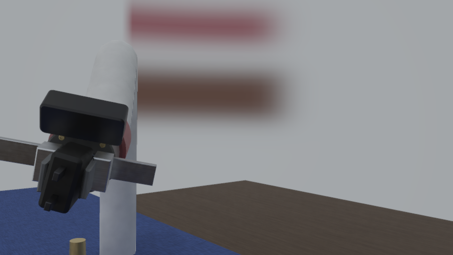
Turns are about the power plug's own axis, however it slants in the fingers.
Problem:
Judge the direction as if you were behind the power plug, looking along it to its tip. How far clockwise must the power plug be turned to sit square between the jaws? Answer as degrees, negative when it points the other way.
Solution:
6
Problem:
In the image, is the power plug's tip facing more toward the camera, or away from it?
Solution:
toward
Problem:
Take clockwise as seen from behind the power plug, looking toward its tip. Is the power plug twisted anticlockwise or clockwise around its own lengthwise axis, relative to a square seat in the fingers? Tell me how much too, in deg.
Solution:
anticlockwise, 6°
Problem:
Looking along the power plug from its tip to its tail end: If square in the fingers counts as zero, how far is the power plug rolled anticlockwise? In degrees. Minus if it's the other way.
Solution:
-6
